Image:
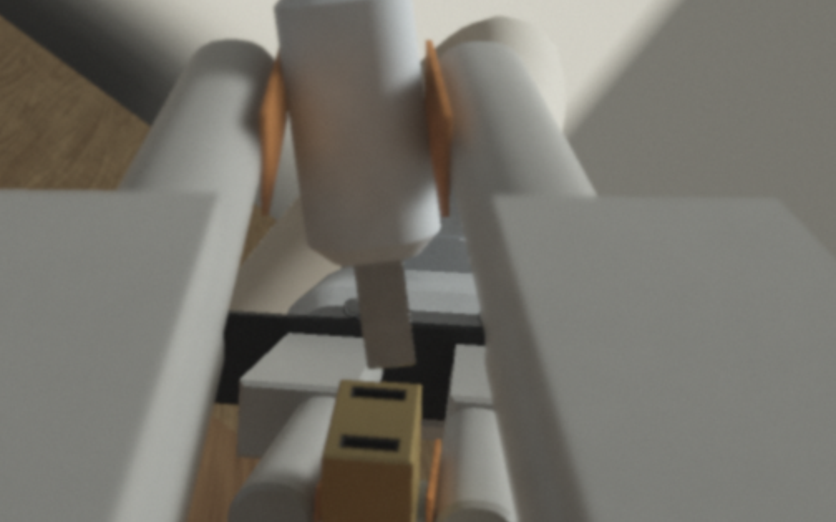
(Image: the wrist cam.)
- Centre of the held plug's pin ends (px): [390, 347]
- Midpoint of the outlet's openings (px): [374, 417]
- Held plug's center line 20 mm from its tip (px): [371, 205]
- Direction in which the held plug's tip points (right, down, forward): [0.13, 0.98, 0.14]
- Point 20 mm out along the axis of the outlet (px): [376, 284]
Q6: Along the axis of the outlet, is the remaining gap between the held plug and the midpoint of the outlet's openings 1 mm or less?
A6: No
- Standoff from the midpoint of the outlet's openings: 10.8 mm
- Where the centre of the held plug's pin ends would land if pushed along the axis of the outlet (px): [389, 418]
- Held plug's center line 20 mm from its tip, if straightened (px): [393, 210]
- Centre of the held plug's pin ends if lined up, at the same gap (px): [375, 346]
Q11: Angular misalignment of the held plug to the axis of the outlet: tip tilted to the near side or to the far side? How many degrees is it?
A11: 6.3° to the near side
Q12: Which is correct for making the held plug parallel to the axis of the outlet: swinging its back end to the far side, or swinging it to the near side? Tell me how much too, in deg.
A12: 6.3° to the near side
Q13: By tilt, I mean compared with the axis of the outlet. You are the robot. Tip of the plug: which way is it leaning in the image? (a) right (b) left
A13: a
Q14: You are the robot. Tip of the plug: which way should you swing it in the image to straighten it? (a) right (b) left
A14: b
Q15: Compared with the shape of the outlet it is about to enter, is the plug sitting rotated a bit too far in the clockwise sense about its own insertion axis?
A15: No
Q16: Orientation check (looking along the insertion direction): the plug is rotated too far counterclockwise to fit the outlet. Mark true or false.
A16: True
